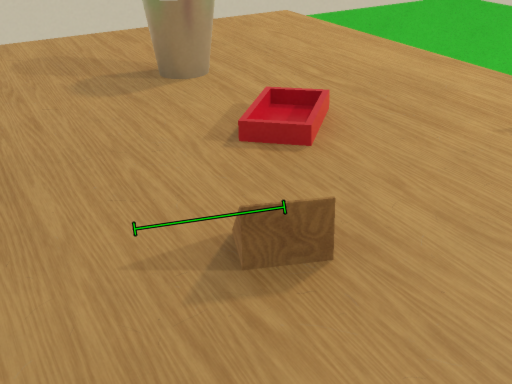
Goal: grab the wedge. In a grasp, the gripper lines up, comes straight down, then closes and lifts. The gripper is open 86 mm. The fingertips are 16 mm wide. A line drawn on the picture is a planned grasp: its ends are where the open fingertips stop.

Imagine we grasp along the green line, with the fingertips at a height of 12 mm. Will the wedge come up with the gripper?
No.

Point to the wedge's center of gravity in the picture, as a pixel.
[282, 230]
